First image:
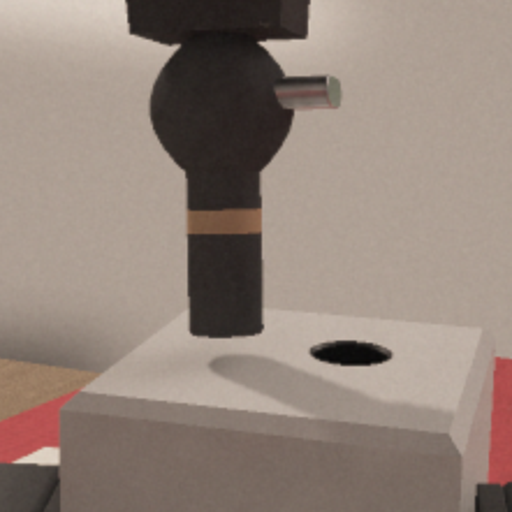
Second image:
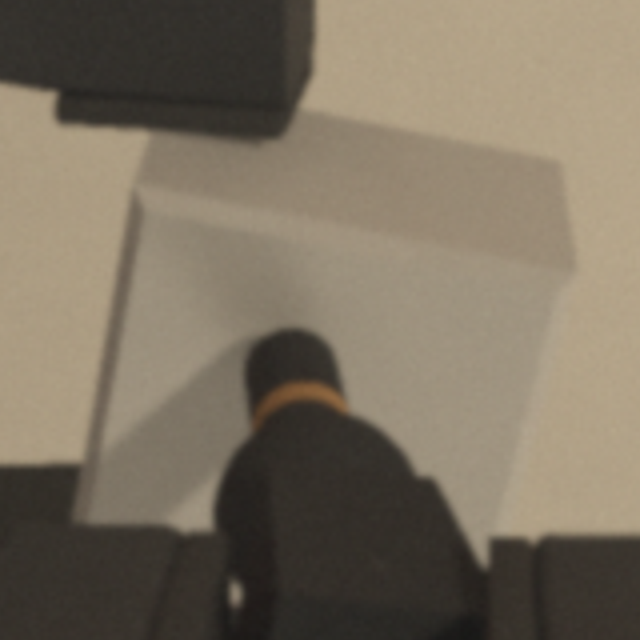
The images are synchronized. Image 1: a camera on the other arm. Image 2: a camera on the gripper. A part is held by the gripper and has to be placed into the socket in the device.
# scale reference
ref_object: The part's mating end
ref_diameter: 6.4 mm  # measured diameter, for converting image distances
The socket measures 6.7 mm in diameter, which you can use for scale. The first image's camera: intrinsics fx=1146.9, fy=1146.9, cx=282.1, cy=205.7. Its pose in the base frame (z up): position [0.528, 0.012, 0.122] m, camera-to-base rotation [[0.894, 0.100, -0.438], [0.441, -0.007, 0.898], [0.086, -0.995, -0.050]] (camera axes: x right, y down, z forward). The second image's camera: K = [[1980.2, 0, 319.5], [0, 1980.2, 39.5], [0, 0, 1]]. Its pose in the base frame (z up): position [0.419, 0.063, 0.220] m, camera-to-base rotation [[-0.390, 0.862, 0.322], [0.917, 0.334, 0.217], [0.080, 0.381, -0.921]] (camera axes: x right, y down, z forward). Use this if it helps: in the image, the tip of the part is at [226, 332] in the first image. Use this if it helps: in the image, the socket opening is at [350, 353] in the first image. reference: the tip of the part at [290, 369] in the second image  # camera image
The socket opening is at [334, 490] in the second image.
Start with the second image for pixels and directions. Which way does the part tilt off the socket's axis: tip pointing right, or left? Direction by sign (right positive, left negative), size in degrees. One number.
-8.4
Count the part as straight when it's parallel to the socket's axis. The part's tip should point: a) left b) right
b
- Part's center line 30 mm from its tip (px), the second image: [339, 620]
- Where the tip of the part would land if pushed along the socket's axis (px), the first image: [226, 358]
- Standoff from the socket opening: 2.2 mm
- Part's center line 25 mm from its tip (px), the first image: [220, 40]
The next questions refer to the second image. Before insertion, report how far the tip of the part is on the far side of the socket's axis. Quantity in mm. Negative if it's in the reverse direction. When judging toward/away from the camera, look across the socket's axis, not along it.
-10.4
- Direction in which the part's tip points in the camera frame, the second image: [-0.10, -0.28, 0.95]
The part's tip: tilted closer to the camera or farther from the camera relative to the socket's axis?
Farther
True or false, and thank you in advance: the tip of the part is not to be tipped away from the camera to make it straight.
True
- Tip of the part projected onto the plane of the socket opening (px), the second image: [292, 353]
